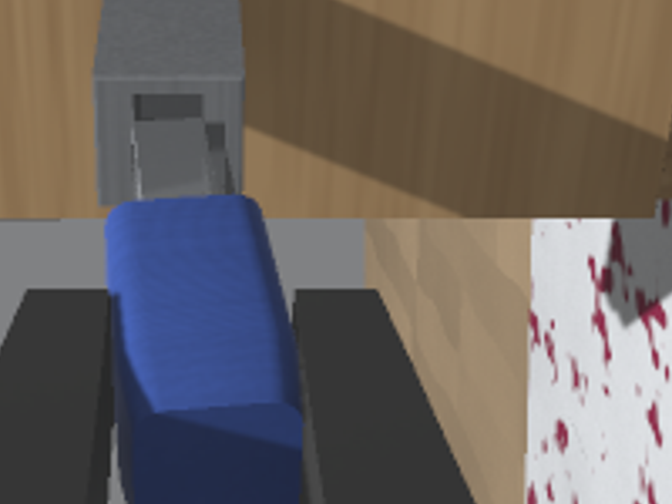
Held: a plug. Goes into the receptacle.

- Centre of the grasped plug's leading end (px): (167, 169)
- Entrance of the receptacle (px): (169, 145)
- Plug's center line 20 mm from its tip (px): (189, 306)
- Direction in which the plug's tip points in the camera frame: [-0.11, -0.43, 0.90]
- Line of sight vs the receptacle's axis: 33°
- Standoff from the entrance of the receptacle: 6.9 mm
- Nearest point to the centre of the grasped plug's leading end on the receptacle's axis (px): (167, 184)
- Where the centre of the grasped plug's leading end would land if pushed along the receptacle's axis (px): (168, 130)

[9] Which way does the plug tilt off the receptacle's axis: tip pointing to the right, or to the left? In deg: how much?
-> 6° left

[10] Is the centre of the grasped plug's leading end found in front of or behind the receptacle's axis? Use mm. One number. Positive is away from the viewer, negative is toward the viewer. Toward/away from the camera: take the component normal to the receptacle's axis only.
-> -1.8

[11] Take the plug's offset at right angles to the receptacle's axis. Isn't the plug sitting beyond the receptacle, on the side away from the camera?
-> No
